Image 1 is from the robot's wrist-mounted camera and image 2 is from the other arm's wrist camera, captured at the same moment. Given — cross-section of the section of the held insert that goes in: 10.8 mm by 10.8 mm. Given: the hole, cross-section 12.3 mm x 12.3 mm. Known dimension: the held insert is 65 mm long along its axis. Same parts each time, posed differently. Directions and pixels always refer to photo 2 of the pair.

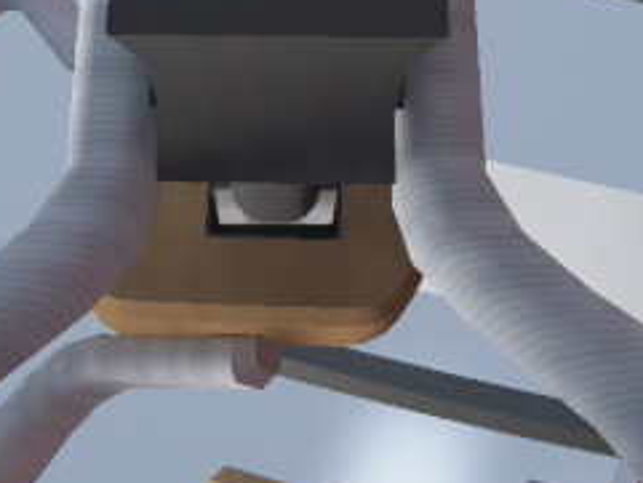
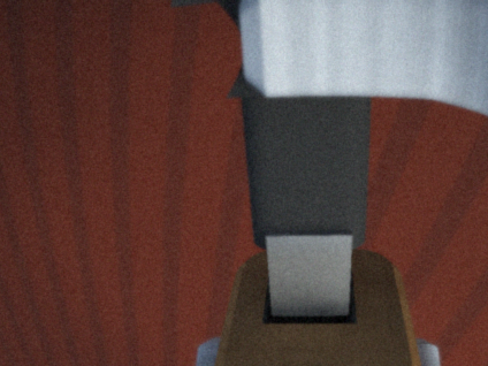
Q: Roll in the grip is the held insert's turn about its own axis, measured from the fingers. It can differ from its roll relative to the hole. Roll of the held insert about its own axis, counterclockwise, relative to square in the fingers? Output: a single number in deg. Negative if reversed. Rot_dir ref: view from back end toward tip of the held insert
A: 0
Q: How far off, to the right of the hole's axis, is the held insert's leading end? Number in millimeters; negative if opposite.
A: 0.0
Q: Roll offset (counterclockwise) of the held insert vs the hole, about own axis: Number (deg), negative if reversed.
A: 1

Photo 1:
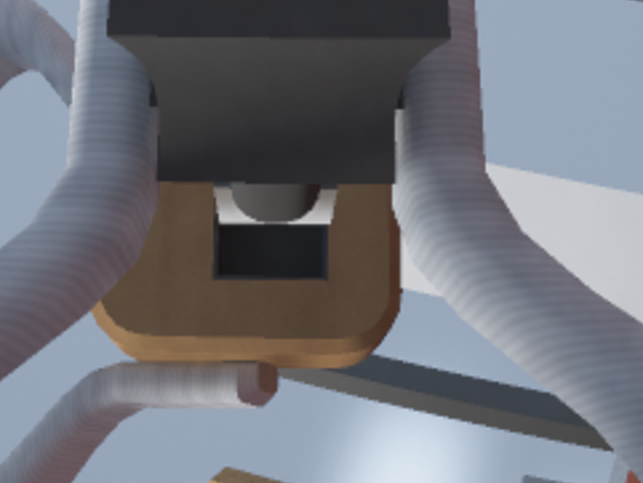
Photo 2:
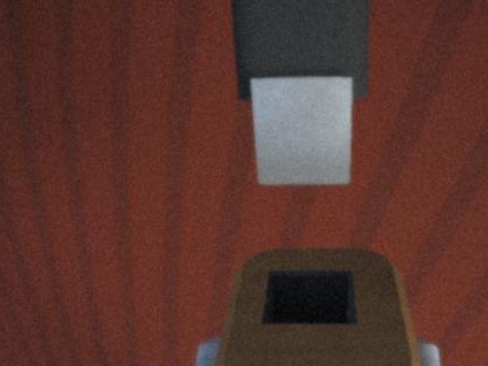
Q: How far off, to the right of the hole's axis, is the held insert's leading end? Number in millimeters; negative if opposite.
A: -0.4
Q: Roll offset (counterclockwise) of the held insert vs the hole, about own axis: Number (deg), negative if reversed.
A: 0

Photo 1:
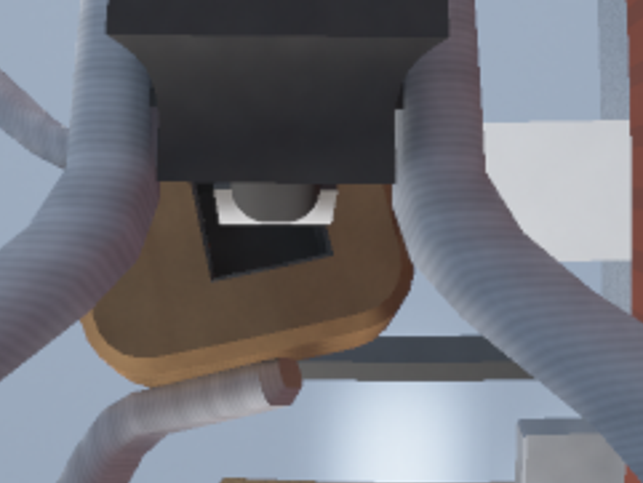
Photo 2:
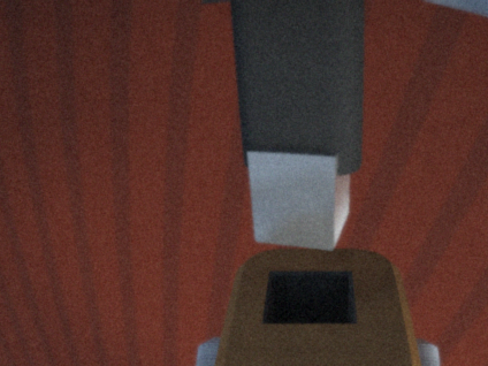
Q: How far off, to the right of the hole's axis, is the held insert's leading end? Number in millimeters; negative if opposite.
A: -0.7
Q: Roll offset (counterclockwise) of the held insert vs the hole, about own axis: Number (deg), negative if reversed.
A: -13
